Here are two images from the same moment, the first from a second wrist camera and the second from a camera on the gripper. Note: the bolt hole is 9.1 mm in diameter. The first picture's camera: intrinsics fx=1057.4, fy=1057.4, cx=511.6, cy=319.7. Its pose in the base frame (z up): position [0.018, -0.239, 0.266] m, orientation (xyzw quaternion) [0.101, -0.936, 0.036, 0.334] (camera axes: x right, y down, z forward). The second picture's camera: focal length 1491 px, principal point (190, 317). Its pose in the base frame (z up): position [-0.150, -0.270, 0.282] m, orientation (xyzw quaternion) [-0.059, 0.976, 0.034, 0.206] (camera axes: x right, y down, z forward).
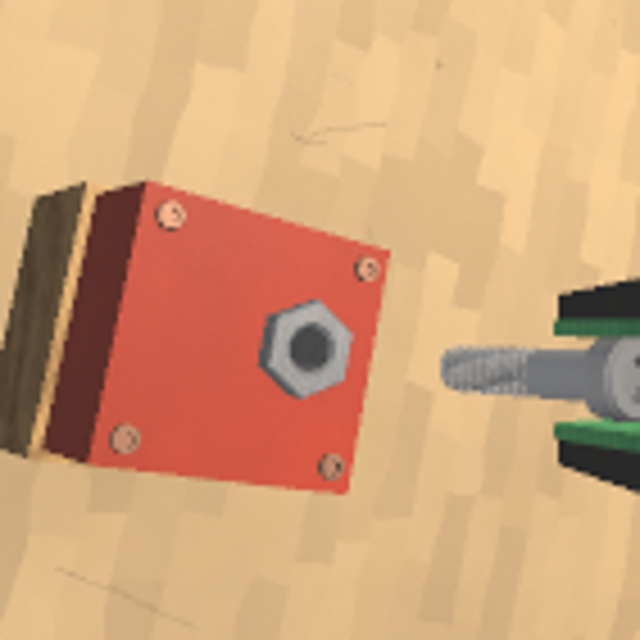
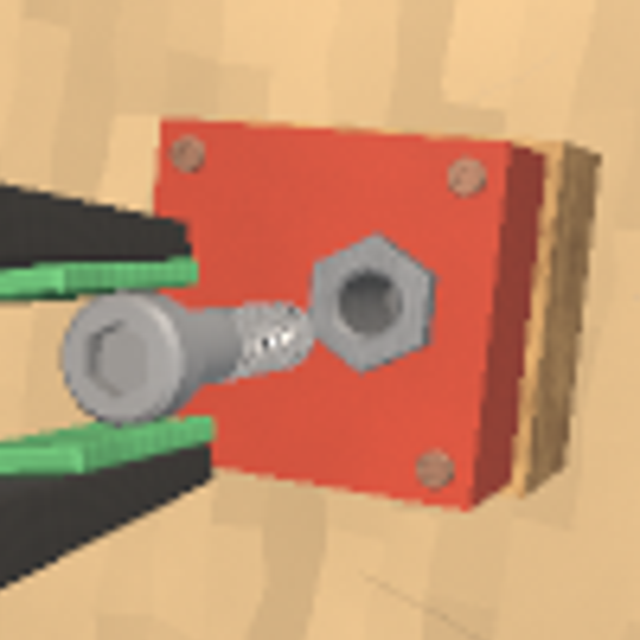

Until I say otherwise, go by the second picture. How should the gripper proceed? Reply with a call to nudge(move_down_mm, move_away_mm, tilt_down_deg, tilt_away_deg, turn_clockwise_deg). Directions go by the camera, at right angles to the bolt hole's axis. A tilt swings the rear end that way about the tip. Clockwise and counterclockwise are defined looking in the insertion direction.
nudge(-2.6, 3.6, 0, 0, 0)
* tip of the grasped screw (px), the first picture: (457, 368)
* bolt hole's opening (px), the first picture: (312, 349)
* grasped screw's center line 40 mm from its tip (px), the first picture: (621, 378)
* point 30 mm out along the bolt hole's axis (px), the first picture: (392, 352)
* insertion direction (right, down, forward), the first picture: [-0.63, 0.00, 0.77]
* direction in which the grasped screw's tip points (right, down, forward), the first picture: [-0.63, 0.00, 0.77]
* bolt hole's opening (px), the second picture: (365, 304)
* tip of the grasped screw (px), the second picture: (283, 335)
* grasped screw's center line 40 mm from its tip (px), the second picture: (133, 358)
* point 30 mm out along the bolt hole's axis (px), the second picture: (295, 312)
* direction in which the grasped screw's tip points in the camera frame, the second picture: [0.41, -0.04, 0.91]
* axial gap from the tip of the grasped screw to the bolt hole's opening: 44.8 mm
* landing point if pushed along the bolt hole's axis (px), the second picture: (391, 318)
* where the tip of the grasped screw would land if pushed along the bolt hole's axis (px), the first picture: (328, 360)
